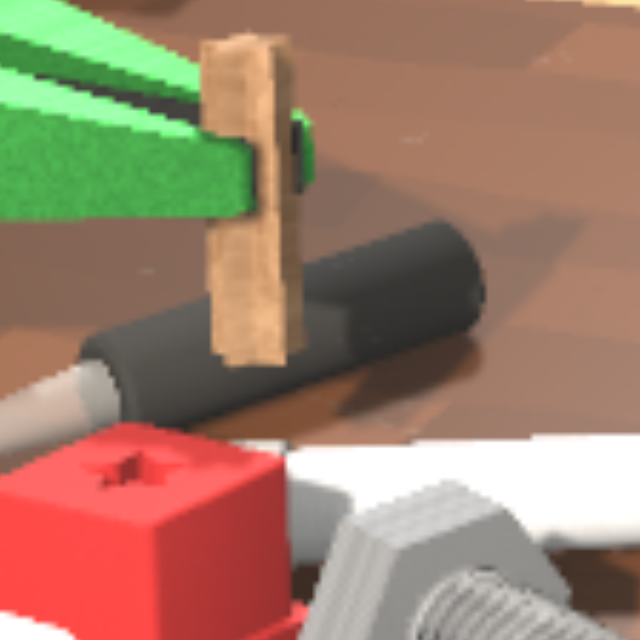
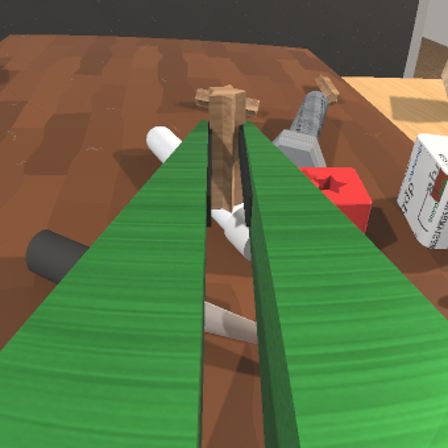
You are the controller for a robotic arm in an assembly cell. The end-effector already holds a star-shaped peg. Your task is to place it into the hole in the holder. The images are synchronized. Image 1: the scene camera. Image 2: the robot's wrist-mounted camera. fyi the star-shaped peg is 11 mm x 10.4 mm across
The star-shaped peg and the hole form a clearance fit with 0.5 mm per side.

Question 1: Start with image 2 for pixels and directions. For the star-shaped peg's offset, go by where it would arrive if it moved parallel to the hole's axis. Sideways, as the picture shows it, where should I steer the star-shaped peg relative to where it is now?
Further right

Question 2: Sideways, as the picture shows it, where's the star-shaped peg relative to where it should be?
Too far left

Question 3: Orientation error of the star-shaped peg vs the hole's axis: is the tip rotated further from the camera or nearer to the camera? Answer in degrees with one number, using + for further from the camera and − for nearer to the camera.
1

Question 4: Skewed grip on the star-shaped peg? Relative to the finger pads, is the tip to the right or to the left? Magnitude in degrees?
1° right

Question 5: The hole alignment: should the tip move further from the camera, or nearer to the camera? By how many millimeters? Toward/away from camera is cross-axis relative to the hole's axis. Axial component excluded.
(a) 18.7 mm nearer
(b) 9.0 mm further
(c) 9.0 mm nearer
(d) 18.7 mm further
d

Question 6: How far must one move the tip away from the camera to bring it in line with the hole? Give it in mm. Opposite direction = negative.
18.7

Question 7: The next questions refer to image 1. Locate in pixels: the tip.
(258,356)

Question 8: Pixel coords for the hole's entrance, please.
(135,471)

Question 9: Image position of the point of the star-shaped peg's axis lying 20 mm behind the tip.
(251,194)

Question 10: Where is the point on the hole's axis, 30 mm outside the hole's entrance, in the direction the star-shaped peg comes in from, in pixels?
(123,216)

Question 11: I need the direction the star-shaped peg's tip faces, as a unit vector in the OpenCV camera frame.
[0.02, 0.98, 0.17]

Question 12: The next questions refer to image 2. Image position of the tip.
(225,204)

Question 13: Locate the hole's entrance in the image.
(329,184)

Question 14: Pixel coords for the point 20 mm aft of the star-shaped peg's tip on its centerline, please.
(225,148)

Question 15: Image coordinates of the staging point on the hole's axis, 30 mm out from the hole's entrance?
(340,104)

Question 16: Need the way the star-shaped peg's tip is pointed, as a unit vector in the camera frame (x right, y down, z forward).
[0.02, 0.90, 0.44]

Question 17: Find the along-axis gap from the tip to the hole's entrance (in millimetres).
0.3

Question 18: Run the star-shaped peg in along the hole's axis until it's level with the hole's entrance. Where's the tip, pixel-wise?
(225,204)

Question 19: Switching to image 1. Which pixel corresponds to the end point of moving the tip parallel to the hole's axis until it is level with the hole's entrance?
(258,359)
